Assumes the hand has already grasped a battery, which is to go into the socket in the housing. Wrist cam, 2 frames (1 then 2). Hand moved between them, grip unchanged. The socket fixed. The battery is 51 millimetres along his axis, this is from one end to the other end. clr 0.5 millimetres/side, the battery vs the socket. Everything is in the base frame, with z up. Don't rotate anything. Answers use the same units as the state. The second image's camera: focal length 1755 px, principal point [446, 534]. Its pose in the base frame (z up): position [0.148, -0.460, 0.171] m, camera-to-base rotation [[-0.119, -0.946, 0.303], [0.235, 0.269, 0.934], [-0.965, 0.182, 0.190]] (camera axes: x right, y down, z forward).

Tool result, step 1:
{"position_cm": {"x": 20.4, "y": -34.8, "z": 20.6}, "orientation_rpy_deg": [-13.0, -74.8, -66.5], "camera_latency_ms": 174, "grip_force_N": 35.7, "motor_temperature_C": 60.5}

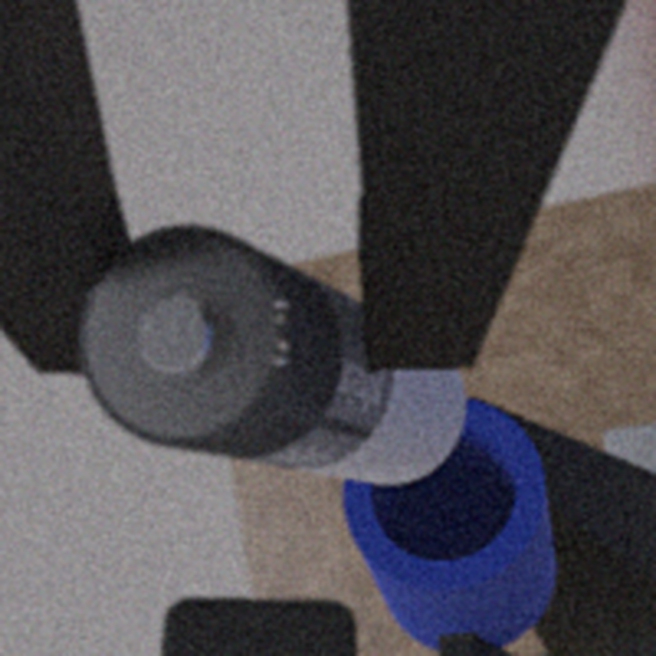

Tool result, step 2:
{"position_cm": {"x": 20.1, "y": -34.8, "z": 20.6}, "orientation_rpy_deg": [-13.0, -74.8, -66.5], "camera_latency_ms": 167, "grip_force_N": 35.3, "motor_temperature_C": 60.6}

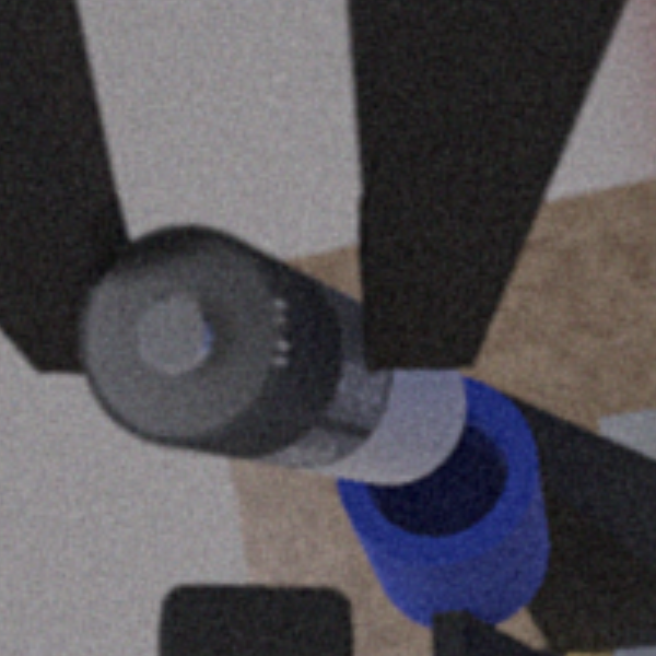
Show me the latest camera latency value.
167 ms
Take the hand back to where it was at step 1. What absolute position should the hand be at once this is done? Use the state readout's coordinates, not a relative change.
{"x": 20.4, "y": -34.8, "z": 20.6}
